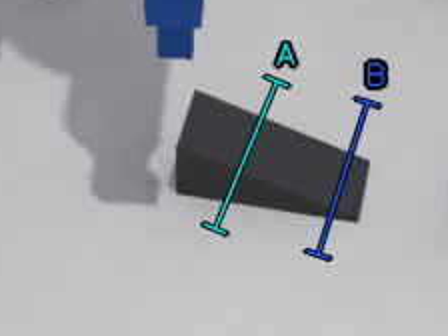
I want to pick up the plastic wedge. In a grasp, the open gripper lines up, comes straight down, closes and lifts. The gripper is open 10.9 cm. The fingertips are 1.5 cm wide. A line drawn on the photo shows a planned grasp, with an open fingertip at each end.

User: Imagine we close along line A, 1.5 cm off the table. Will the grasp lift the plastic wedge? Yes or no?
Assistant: Yes
